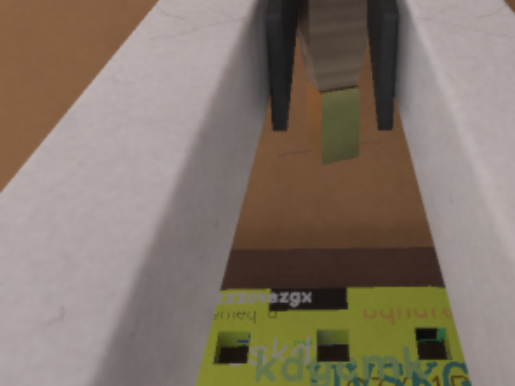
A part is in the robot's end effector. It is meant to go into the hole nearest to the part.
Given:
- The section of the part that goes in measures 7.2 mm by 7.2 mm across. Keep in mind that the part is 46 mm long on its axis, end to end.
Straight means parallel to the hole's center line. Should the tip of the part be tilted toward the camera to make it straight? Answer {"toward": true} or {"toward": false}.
{"toward": false}
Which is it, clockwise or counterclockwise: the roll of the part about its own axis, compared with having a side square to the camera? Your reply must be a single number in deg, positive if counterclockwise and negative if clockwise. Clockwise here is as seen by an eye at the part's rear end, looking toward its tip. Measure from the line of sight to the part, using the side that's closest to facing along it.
23
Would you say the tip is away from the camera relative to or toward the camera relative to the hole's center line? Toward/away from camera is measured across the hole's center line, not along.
away
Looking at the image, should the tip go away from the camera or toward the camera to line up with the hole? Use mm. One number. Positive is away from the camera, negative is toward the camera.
-2
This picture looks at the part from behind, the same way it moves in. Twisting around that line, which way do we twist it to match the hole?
Clockwise.
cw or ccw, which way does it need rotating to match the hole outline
cw
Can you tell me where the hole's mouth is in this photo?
(333, 345)
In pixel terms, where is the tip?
(332, 152)
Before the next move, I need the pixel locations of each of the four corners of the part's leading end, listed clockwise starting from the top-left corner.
(307, 148), (342, 141), (358, 157), (322, 165)
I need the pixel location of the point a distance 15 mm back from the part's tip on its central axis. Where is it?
(332, 76)
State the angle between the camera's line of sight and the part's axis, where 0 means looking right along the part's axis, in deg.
63
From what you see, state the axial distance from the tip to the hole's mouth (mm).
55
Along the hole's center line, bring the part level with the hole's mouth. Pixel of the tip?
(333, 335)
